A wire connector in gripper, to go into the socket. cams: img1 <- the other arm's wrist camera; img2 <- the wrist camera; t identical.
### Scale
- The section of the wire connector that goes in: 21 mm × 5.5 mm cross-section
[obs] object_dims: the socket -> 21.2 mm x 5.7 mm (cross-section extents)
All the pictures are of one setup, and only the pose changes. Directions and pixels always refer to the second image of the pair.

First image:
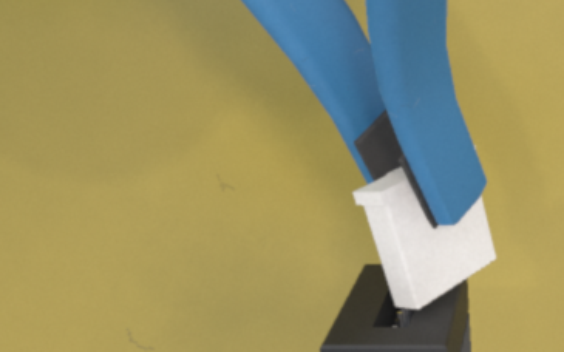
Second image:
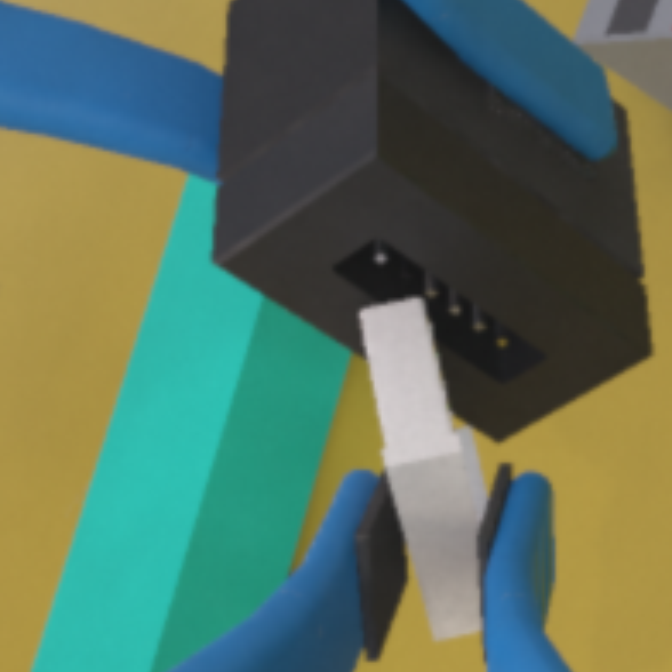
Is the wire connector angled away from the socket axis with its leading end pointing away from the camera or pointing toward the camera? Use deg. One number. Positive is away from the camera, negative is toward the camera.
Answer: 7.9
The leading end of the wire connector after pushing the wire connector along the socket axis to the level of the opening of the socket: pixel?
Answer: [412, 374]
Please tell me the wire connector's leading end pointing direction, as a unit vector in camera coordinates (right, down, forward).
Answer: [-0.27, -0.74, 0.62]
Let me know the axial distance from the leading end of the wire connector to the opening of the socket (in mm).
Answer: 1.7 mm

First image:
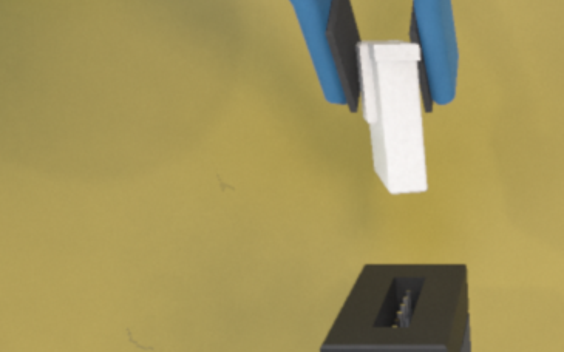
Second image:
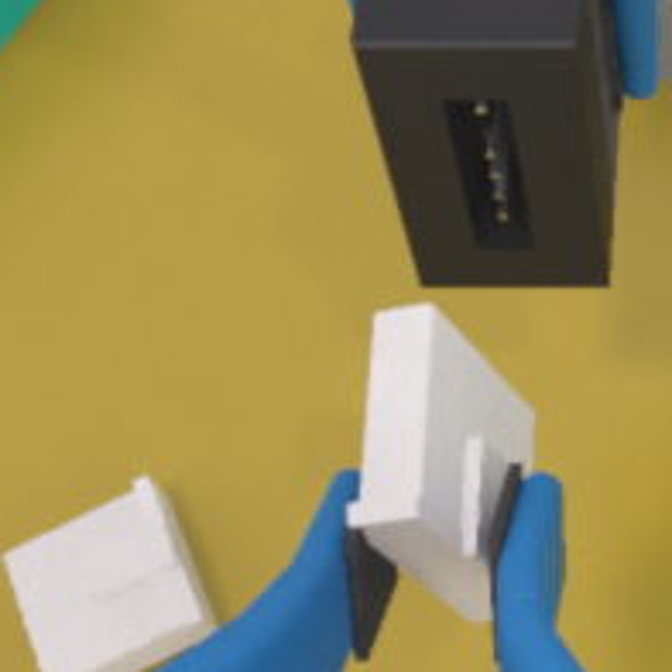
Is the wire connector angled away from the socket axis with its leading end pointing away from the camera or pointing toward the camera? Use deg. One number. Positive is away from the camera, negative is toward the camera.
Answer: -4.9
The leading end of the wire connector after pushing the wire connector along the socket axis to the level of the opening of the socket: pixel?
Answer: [476, 185]
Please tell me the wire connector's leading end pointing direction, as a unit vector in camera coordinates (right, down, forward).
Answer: [-0.01, -0.92, 0.38]
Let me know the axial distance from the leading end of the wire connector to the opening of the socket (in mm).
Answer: 19.8 mm

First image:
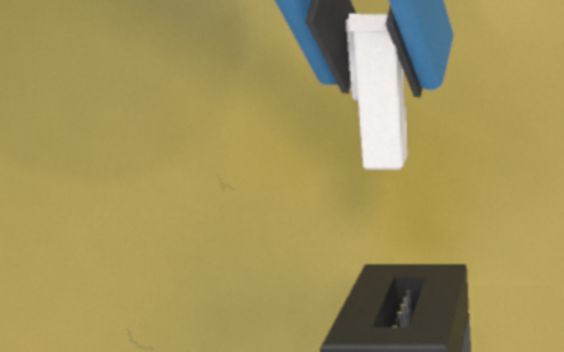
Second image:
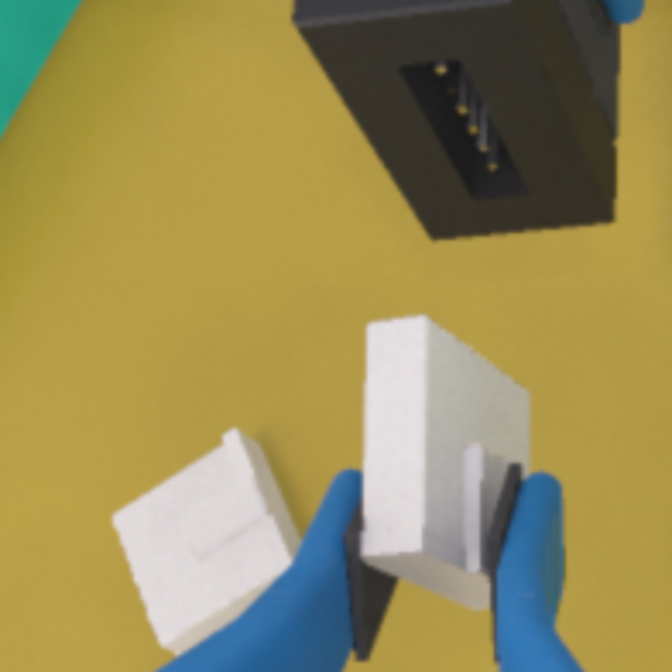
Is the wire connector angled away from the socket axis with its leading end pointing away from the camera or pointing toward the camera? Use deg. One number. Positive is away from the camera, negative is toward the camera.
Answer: -8.4
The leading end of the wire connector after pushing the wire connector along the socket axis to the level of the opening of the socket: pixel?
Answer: [467, 134]
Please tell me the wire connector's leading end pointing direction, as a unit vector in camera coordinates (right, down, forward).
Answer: [-0.03, -0.97, 0.22]
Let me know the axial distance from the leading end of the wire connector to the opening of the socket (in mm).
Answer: 22.9 mm
